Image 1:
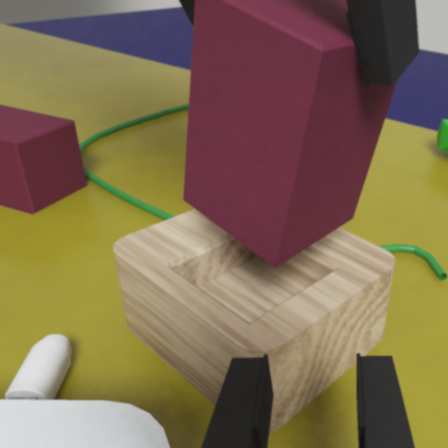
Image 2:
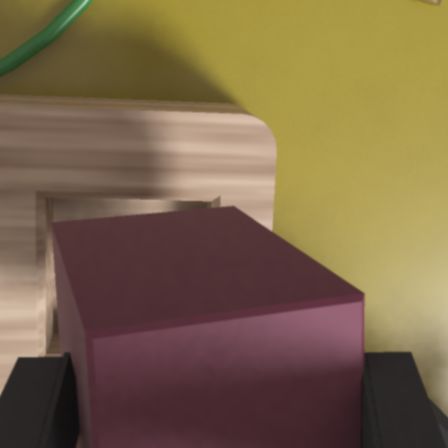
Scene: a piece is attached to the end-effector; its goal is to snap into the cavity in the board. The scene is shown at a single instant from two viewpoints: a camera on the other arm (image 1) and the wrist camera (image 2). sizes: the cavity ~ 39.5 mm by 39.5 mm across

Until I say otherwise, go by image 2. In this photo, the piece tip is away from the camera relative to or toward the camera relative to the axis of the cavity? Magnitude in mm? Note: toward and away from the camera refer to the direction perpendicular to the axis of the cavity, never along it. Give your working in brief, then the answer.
Image 2: tip at (149,299), cavity at (127,280)
Image 1: tip at (271,211), cavity at (254,264)
Let g be the gap along the axis, d the offset away from image 2's camera, and s the offset to the right in image 2
s ≈ 5.2 mm
In image 2 it looks 3.6 mm out along the axis: 0.31 g + 0.95 d - 0.04 s = 3.6
In image 1 it looks 16.7 mm out along the axis: 0.82 g - 0.36 d - 0.44 s = 16.7
Solving: g = 21.8 mm, d = -3.1 mm
Final answer: Toward, 3.1 mm
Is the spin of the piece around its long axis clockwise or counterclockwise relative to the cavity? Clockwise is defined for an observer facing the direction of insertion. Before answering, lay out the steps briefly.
Across its tip, its midline runs from (61,311) to (230,289)
Matched to the cavity, that would run from (61,305) to (230,295)
So it's rolled about 4° counterclockwise
Final answer: Counterclockwise
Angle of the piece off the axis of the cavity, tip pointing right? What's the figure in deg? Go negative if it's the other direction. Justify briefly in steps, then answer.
Tip at (149,299)
50 mm back along its center line: (212,405)
If it were straight, that would be at (145,411)
The difference has a component of 66.3 px right
At about 6.67 px/mm, that's 66.3 / 6.67 = 9.9 mm
Its back end leans asin(9.9 / 50) = 11° that way, so its tip points left
Final answer: -11
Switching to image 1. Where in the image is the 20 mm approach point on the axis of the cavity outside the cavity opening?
(253,213)
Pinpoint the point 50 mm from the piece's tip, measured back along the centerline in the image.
(300,58)
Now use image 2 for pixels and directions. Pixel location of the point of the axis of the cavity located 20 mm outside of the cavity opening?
(124,308)
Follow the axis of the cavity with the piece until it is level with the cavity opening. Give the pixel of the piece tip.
(150,270)
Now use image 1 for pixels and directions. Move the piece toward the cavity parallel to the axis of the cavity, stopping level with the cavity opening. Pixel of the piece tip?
(270,267)
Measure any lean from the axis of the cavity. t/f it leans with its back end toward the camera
true
